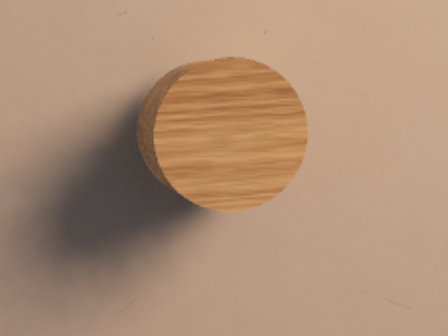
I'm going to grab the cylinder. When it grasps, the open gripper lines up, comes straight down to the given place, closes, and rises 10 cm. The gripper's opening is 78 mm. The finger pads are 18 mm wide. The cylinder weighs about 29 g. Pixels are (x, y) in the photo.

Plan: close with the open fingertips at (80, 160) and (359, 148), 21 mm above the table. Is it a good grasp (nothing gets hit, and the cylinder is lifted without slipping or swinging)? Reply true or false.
true
